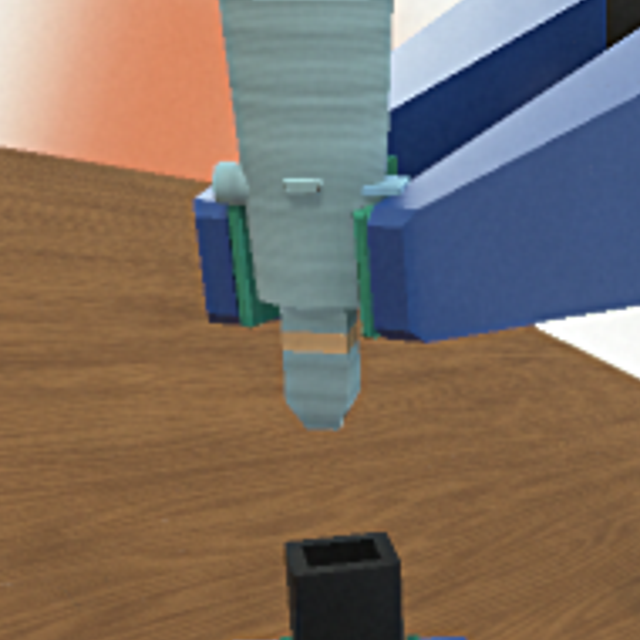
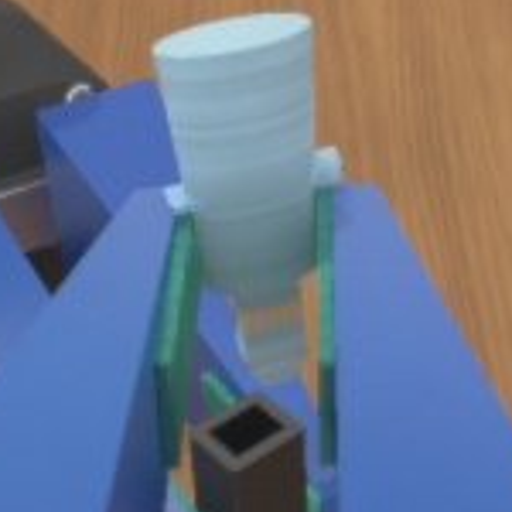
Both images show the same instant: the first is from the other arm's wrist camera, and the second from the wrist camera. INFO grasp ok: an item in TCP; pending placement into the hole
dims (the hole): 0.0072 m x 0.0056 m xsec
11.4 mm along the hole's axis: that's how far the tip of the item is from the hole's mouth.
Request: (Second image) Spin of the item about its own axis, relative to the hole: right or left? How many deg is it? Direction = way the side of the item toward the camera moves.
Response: left, 22.7°

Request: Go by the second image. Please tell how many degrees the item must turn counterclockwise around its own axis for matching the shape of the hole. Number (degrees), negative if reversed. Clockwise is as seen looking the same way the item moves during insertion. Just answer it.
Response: 22.7

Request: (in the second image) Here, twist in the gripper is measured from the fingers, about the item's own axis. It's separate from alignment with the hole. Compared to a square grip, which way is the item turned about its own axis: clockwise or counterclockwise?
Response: counterclockwise

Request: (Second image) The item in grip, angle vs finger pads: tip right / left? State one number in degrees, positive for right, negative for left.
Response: 4.1

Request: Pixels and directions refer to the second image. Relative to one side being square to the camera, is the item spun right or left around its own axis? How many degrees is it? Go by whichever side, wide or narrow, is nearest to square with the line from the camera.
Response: right, 12.1°

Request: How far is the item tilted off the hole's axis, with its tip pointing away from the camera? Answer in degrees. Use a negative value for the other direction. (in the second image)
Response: -3.8

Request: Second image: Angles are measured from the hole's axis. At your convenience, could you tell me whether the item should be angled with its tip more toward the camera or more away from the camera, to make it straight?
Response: Away

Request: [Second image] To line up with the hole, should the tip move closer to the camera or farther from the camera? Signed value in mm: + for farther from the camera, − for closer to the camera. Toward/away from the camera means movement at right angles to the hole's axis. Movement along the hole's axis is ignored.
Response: 4.6

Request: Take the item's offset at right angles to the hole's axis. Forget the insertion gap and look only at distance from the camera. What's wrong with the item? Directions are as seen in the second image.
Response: Too close to the camera.

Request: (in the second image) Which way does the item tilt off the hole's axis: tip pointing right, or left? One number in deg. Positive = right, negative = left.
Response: 3.1

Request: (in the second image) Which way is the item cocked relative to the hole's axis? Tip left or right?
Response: right

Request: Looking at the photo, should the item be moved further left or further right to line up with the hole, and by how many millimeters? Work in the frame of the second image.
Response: Further left, 3.5 mm

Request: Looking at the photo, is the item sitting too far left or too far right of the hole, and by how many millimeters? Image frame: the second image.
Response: Too far right, 3.5 mm
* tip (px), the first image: [324, 425]
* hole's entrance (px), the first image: [341, 552]
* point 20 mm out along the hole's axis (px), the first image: [329, 354]
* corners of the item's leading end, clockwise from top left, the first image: [312, 419], [343, 421], [337, 430], [306, 428]
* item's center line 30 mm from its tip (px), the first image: [310, 113]
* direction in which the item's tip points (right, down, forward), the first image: [0.01, 0.89, 0.46]
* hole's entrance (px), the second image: [246, 429]
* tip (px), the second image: [275, 375]
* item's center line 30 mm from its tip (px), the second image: [244, 127]
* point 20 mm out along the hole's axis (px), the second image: [236, 287]
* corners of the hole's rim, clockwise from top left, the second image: [206, 432], [255, 402], [286, 427], [236, 458]
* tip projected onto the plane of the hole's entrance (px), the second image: [279, 455]
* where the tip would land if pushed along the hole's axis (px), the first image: [331, 531]
